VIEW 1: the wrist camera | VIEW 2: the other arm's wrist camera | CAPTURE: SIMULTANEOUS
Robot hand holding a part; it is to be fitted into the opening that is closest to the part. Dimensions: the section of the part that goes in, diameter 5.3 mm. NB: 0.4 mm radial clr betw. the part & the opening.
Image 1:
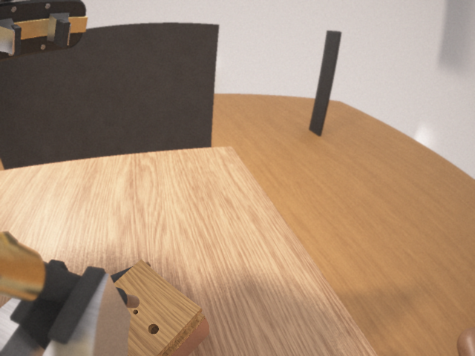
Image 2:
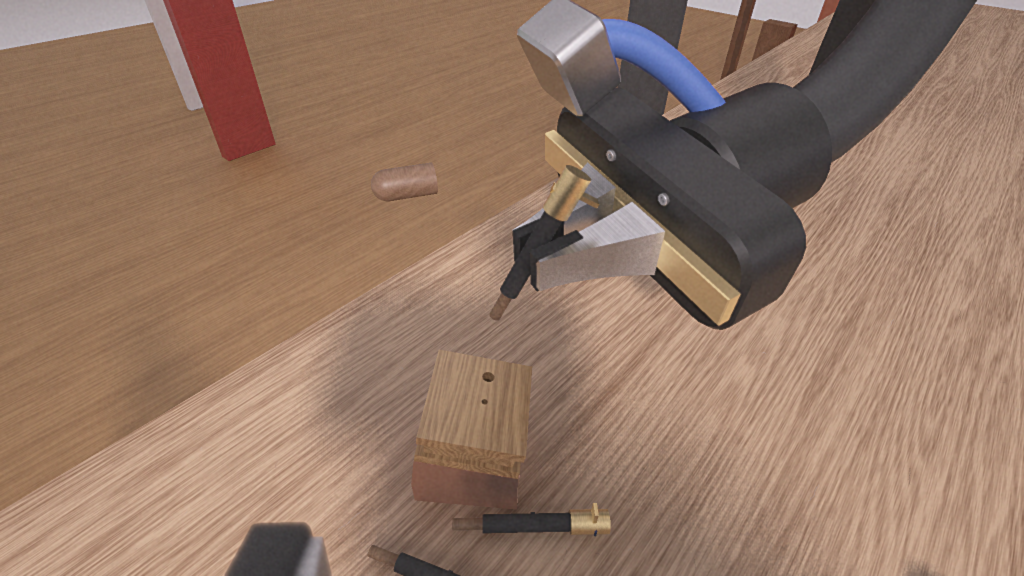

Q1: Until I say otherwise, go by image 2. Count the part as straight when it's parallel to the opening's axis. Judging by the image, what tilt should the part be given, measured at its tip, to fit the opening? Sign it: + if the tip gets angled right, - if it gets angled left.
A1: 15°

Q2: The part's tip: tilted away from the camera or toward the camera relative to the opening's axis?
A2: toward

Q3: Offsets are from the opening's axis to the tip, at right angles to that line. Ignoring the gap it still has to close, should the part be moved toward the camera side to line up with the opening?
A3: Yes

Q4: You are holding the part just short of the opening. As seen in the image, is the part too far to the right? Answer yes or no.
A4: No

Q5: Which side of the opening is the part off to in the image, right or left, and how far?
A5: Left, 3.5 mm
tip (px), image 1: (133, 301)
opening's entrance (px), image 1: (153, 329)
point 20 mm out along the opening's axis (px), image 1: (140, 318)
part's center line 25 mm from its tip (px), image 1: (100, 295)
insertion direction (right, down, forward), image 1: [0.00, 0.77, 0.64]
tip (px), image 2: (494, 316)
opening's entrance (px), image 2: (488, 376)
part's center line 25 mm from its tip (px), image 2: (519, 273)
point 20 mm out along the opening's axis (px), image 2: (494, 350)
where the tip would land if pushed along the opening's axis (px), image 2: (482, 372)
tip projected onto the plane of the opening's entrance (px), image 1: (160, 327)

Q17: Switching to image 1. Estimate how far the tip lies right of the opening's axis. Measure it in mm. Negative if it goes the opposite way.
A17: +3.7

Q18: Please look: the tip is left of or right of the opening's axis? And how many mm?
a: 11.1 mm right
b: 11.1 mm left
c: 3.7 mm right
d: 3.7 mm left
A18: c
